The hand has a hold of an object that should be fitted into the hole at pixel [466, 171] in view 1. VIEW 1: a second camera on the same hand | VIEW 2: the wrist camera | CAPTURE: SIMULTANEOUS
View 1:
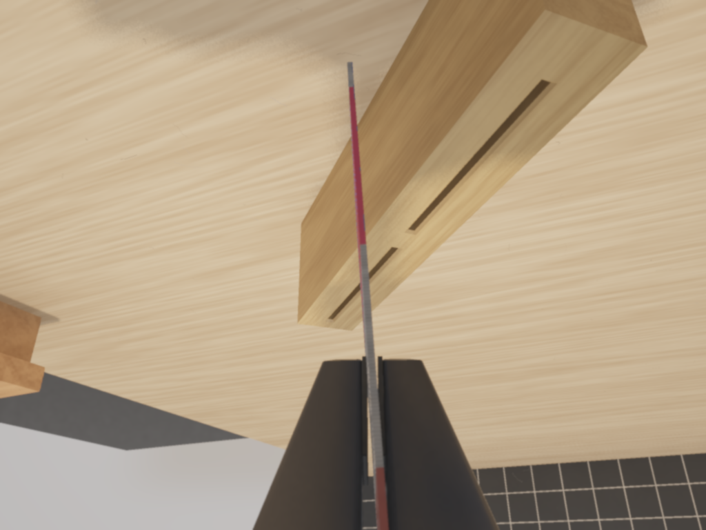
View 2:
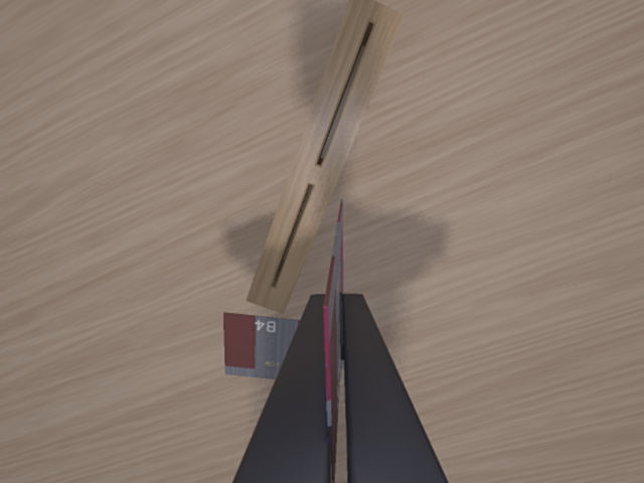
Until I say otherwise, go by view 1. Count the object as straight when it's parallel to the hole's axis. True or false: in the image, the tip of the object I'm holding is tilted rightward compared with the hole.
False
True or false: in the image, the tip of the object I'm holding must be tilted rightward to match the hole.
True
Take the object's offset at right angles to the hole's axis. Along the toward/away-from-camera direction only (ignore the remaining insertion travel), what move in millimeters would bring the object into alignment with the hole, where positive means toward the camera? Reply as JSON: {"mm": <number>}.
{"mm": -10.0}
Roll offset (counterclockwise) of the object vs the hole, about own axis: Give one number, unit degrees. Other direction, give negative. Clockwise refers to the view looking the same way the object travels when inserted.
+23
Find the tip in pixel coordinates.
(354, 163)
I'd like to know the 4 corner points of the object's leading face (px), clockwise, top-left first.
(347, 67), (352, 67), (360, 227), (356, 227)
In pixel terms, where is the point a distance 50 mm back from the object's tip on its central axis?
(372, 406)
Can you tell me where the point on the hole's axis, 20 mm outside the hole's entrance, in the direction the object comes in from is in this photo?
(476, 251)
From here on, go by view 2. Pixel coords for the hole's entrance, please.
(290, 239)
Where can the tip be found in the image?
(342, 256)
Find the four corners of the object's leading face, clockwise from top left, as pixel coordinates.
(340, 202), (343, 202), (343, 303), (341, 303)
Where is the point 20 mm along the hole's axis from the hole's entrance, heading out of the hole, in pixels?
(283, 256)
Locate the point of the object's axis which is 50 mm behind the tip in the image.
(337, 318)
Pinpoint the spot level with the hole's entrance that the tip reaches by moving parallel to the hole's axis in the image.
(342, 254)
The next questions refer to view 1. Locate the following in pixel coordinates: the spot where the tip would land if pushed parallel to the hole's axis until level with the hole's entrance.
(354, 152)
